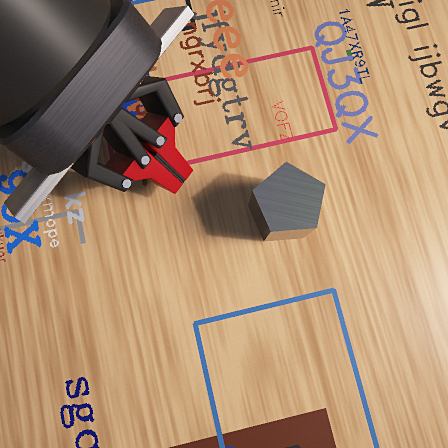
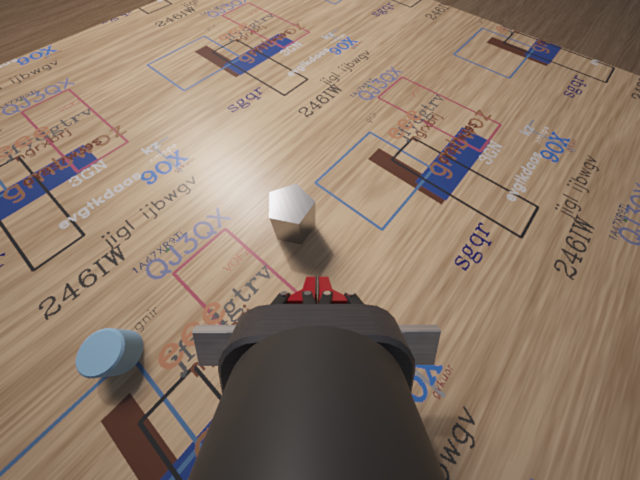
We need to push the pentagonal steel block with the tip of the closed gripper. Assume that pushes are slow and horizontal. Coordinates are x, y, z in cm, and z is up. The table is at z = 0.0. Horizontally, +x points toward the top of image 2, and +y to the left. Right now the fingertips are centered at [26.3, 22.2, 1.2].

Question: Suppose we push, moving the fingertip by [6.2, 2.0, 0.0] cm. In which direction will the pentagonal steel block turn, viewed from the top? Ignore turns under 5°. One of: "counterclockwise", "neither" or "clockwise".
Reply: counterclockwise
